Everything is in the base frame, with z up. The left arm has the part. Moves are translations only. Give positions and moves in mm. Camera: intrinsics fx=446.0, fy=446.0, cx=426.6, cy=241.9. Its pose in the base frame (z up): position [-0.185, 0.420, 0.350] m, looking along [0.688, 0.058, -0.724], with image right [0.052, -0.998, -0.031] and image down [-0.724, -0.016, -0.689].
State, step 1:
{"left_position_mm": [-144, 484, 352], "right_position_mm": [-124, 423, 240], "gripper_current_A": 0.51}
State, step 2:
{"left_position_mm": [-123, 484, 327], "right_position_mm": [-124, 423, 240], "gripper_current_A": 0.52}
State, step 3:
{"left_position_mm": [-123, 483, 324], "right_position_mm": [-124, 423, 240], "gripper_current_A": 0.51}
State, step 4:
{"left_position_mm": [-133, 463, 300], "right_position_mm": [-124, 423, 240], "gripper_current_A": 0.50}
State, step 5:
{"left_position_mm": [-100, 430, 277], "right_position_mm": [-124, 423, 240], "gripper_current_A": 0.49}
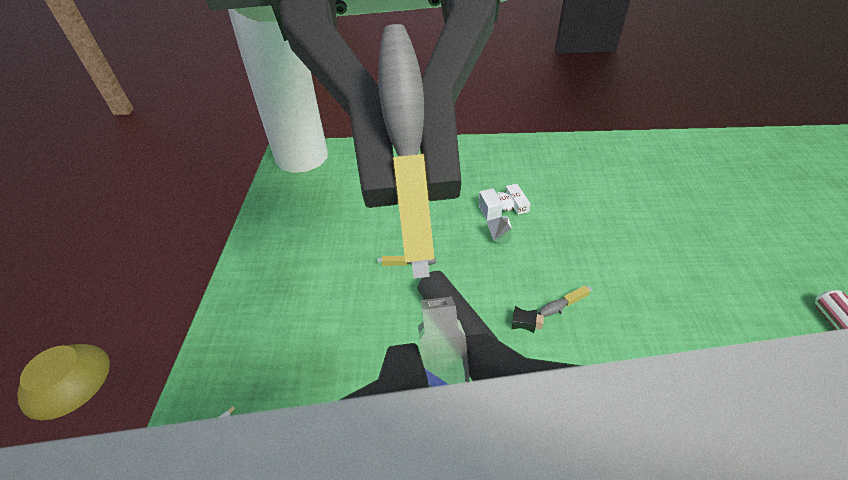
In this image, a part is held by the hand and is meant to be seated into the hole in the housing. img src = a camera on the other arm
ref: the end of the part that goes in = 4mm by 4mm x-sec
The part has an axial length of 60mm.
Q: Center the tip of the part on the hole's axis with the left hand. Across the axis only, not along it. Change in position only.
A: [-3, -4, 2]
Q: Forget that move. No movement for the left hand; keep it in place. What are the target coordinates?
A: [-100, 430, 277]
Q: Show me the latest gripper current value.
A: 0.49 A
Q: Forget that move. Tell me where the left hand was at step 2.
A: [-123, 484, 327]
